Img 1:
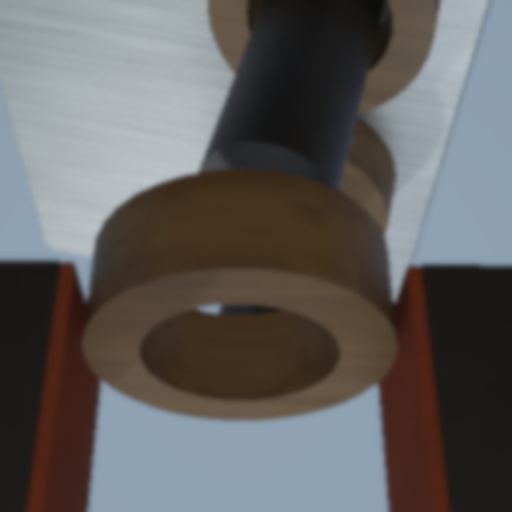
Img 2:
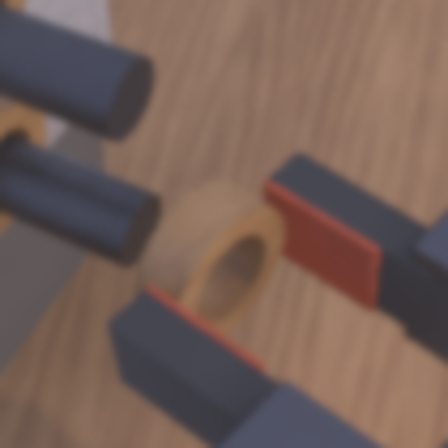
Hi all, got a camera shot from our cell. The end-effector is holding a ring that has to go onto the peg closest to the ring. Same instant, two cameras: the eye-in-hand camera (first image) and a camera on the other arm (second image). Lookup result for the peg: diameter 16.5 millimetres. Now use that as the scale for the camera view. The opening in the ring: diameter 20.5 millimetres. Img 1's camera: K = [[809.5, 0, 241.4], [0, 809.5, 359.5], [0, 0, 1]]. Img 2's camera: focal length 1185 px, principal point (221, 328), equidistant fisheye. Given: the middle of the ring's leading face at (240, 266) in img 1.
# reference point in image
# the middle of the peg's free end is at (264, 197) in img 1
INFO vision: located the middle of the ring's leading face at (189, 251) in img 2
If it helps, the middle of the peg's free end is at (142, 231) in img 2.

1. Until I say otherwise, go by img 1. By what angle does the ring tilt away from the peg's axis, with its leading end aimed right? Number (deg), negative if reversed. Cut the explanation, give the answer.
-14
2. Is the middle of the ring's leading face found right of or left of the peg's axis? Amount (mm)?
left, 0.2 mm
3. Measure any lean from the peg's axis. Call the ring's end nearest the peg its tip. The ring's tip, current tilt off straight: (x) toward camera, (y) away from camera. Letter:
x
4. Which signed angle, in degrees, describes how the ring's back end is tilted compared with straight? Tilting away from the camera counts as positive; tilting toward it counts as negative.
+2°
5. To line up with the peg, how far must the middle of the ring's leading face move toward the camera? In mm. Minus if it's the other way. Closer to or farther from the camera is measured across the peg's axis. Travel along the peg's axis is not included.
-0.1
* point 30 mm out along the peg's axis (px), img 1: (195, 419)
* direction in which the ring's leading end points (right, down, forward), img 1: [0.01, -0.88, 0.48]
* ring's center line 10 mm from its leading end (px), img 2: (227, 276)
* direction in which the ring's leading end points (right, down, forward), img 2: [-0.75, -0.52, 0.41]
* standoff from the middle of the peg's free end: 10.6 mm
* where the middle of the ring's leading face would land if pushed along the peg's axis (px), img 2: (142, 230)
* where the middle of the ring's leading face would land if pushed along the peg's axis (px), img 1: (262, 196)
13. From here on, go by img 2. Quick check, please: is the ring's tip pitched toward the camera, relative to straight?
No
